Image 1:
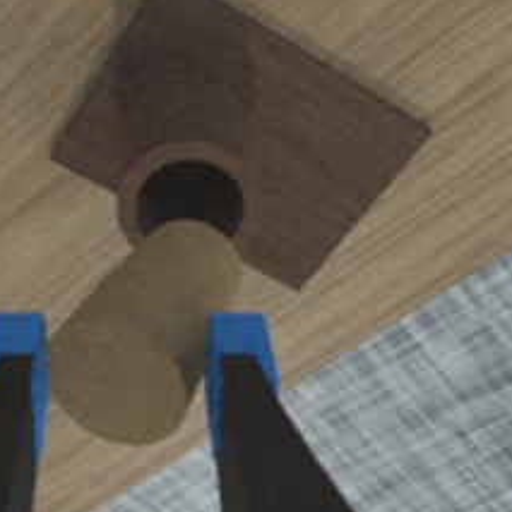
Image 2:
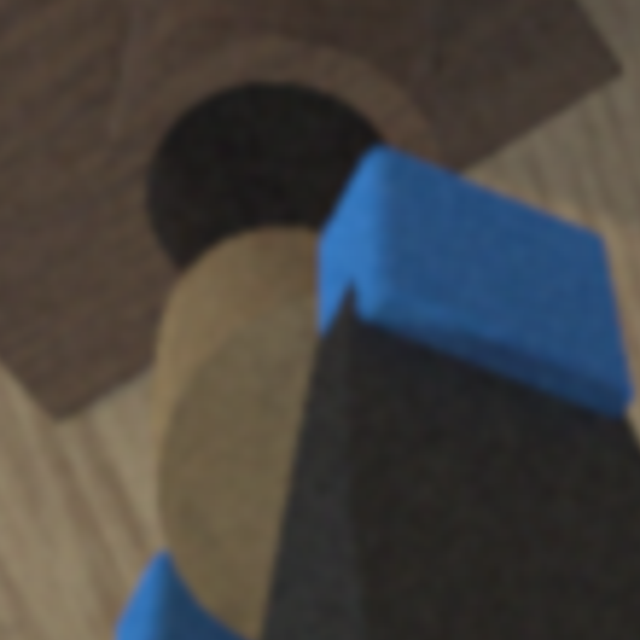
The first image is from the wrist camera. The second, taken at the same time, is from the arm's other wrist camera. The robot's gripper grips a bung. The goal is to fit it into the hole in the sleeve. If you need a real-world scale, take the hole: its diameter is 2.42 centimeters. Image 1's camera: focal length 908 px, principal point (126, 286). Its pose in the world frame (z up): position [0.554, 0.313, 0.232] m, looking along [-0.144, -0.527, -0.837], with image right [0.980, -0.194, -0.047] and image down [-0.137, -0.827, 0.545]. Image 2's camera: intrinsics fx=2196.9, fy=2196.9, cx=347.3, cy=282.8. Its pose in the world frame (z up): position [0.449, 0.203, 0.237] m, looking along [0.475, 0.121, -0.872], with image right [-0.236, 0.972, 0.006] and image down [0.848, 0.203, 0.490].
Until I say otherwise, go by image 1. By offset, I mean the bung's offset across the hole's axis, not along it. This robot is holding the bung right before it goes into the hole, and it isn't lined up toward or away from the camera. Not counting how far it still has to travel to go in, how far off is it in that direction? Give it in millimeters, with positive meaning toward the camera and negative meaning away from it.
+1 mm
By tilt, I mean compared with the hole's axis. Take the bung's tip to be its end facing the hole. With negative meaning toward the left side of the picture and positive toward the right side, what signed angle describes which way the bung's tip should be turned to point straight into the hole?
-20°
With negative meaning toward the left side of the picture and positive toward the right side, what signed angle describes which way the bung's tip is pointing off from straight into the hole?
+20°
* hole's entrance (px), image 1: (189, 209)
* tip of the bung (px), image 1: (192, 265)
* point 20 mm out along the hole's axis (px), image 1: (190, 256)
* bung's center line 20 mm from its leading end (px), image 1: (155, 320)
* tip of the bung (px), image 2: (279, 347)
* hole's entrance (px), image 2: (274, 198)
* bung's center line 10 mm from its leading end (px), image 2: (294, 376)
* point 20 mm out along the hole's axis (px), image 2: (268, 305)
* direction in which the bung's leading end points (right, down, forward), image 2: [-0.14, -0.19, 0.97]
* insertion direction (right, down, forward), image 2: [-0.01, -0.49, 0.87]
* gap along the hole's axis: 26 mm
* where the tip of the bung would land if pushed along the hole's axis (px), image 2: (285, 205)
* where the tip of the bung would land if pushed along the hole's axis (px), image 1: (190, 204)
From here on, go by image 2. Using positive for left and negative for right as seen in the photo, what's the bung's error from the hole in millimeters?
-1 mm
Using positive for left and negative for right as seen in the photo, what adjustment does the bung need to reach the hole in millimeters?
+1 mm
